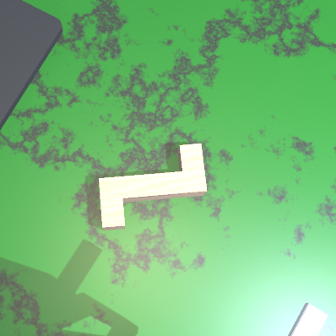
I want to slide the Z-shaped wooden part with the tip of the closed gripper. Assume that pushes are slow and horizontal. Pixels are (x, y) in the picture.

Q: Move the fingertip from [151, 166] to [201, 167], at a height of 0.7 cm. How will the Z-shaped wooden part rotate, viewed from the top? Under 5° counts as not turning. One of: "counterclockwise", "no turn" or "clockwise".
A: clockwise

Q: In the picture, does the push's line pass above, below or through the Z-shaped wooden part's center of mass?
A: Above it
